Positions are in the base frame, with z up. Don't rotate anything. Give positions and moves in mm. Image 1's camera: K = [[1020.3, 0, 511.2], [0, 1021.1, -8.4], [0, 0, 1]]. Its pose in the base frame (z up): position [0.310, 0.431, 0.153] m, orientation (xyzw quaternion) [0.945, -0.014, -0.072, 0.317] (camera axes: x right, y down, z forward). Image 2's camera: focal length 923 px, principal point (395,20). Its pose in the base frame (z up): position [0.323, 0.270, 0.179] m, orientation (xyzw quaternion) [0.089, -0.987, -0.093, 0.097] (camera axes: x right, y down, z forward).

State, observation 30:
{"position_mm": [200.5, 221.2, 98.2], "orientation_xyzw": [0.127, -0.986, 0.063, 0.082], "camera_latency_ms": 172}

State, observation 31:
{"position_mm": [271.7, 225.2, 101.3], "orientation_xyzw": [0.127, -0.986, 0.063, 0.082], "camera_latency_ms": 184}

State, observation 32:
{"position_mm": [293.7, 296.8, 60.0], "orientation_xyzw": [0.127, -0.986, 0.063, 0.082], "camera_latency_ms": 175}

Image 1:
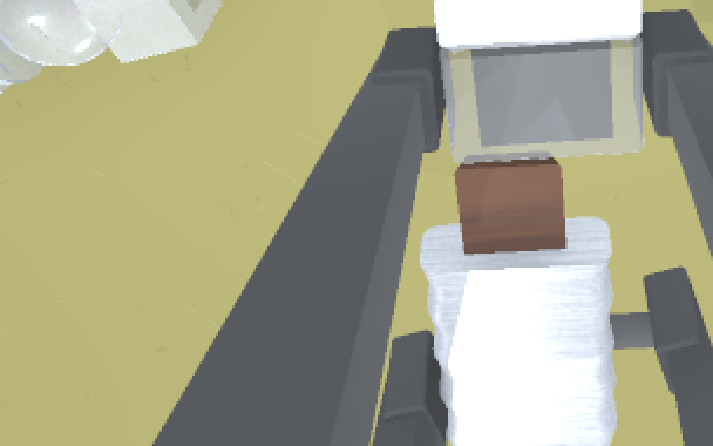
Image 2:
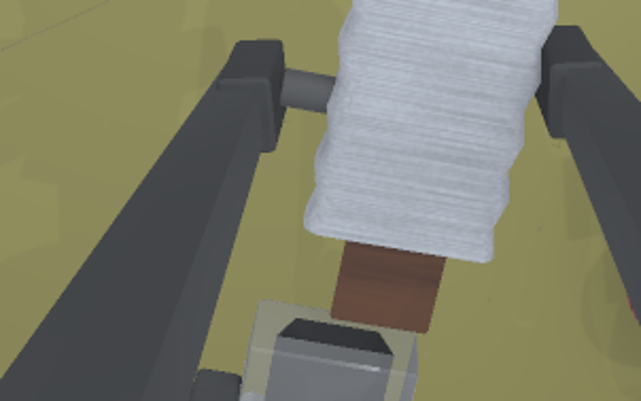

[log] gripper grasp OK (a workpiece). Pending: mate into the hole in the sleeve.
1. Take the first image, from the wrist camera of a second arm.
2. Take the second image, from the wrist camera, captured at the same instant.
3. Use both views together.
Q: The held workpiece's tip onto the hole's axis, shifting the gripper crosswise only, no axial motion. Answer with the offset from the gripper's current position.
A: [5.2, -0.1, -1.2]

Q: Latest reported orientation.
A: [0.127, -0.986, 0.063, 0.082]

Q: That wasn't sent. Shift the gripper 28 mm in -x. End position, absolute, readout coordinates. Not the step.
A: [265.7, 296.8, 60.0]
